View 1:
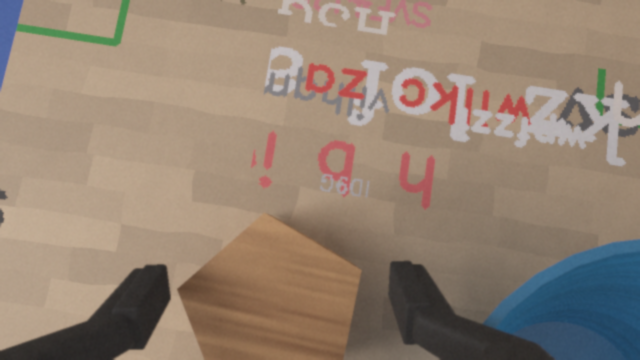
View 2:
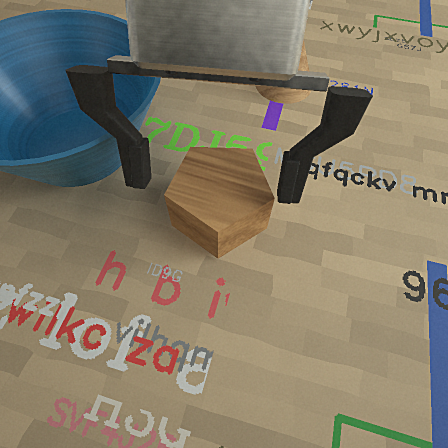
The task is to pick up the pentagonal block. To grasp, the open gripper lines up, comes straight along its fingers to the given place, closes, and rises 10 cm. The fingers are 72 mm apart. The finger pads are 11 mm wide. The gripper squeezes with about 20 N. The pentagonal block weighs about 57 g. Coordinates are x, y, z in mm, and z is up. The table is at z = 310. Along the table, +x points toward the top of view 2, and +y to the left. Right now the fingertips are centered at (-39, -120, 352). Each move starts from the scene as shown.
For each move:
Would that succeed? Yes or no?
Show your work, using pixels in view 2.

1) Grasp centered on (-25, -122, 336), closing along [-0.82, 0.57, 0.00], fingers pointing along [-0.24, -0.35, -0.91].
Open fingertips: (180, 228) and (248, 151)
Their height above the table: 26 mm
Way in: clear.
The fingers overlap it by 13 mm from their tips.
Width at the pads: 59 mm
Once gripped, the pads press on it about 20° from head-on.
Weight: about 57 g
Center of mass: (219, 199)
The pads can hold that.
Answer: Yes

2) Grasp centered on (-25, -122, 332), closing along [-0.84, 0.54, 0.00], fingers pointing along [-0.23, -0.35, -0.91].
Open fingertips: (181, 232) and (245, 154)
Their height above the table: 22 mm
Way in: clear.
The fingers overlap it by 18 mm from their tips.
Width at the pads: 58 mm
Once gripped, the pads press on it about 20° from head-on.
Weight: about 57 g
Center of mass: (219, 199)
The pads can hold that.
Answer: Yes
